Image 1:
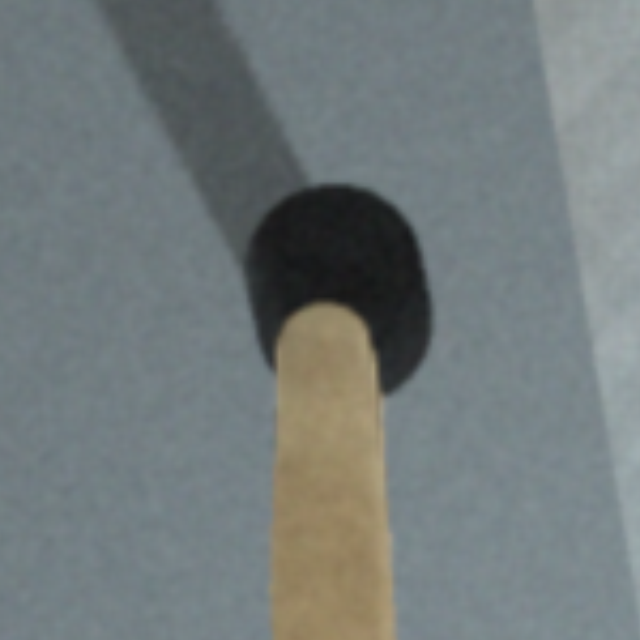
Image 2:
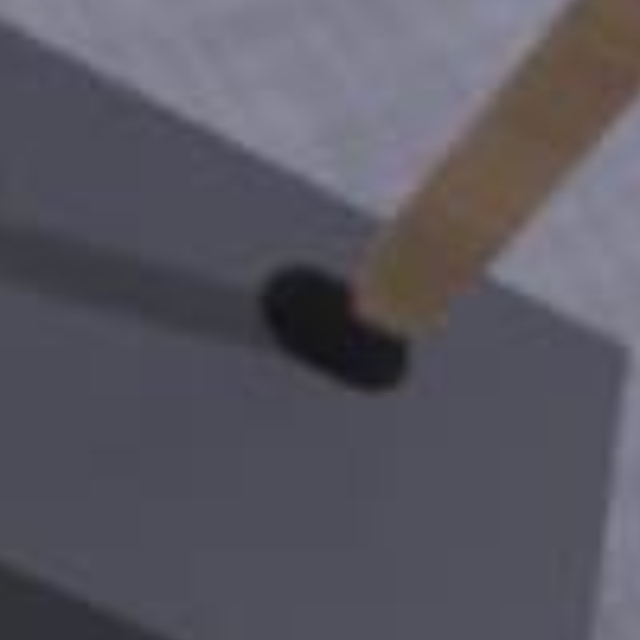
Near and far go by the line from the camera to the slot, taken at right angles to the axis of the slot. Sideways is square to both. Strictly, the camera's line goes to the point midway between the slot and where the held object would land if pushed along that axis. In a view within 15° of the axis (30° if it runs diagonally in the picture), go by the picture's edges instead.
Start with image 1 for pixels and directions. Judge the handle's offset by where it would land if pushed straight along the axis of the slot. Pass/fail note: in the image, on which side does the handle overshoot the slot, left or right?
Left

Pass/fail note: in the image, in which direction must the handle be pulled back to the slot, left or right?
Right

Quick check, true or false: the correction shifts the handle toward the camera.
True
